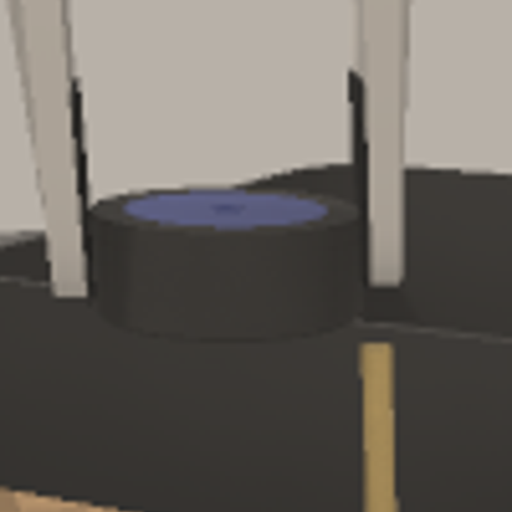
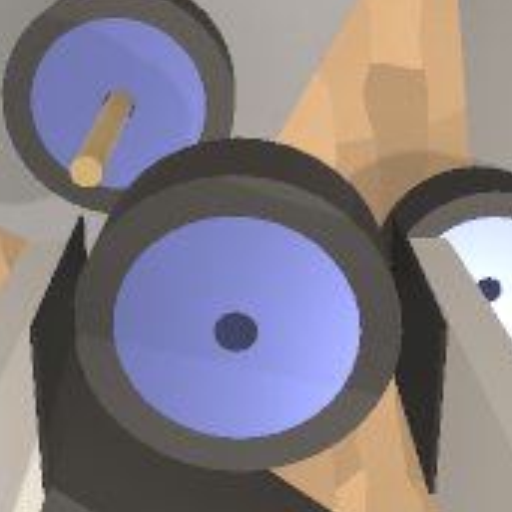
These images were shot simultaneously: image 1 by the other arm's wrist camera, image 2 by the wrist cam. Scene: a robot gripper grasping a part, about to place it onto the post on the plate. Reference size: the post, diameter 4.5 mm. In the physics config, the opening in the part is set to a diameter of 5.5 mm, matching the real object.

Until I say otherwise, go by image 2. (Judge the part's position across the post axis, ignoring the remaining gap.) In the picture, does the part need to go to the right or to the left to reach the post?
It needs to go to the left.
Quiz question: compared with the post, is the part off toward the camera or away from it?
Away from it
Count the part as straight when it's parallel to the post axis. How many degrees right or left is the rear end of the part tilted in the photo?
3° left.
